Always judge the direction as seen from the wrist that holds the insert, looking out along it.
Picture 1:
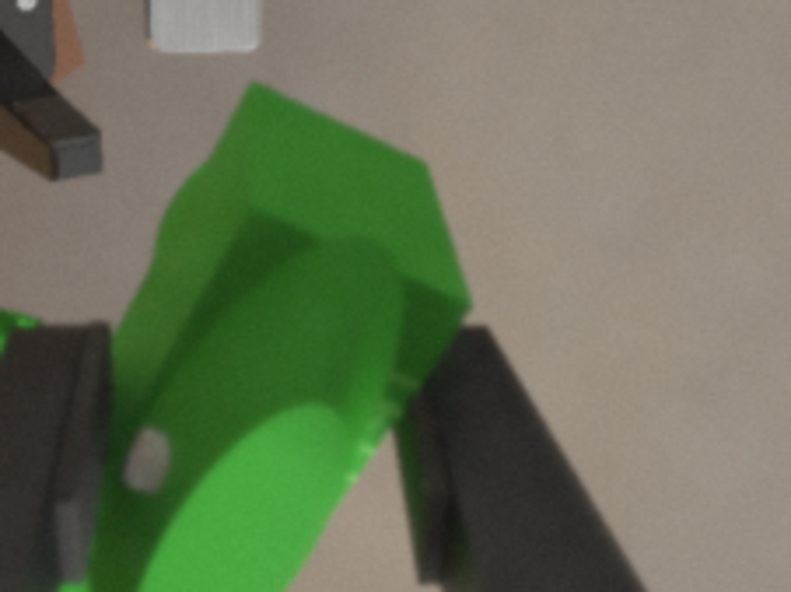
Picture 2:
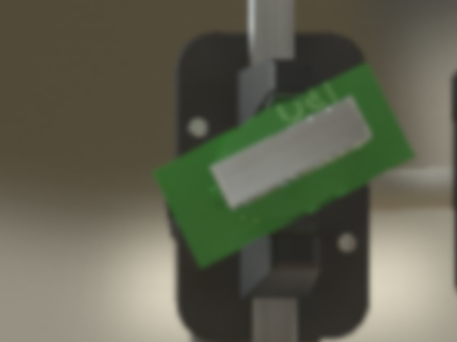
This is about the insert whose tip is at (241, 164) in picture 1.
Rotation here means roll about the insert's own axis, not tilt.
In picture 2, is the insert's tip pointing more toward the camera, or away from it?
Toward

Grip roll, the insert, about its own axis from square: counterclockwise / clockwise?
Clockwise
